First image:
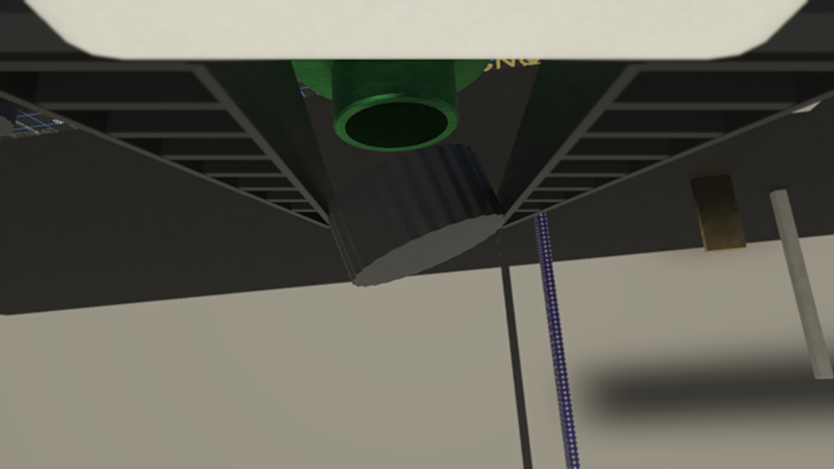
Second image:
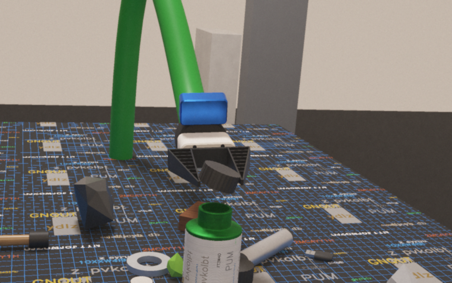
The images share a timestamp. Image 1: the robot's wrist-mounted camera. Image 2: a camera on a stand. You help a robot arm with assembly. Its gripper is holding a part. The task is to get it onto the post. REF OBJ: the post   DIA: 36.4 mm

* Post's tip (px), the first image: (396, 127)
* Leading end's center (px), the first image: (401, 186)
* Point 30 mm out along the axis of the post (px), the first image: (403, 226)
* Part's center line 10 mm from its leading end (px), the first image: (416, 220)
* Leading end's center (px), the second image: (215, 184)
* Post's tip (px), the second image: (215, 207)
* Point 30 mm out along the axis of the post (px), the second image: (217, 180)
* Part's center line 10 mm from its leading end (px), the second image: (219, 176)
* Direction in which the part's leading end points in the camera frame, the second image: [-0.39, 0.91, 0.17]
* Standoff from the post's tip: 22 mm
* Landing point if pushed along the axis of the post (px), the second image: (214, 204)
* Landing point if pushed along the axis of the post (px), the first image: (396, 109)

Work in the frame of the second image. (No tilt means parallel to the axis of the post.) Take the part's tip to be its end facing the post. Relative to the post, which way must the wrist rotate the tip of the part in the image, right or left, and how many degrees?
Right, 18 degrees

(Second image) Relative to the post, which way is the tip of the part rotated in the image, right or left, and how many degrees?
Left, 18 degrees

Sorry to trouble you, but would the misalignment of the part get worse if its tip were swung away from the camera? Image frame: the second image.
No

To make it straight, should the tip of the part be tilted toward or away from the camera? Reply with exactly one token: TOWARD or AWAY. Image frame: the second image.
AWAY

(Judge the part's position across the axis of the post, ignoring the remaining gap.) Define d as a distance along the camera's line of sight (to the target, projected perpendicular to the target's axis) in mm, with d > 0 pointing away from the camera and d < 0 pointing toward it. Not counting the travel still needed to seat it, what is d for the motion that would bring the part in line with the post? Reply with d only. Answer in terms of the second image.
-10

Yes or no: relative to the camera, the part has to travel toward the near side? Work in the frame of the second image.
Yes

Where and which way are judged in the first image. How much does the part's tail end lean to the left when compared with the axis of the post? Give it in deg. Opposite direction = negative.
-19

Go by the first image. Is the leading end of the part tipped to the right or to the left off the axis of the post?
Left
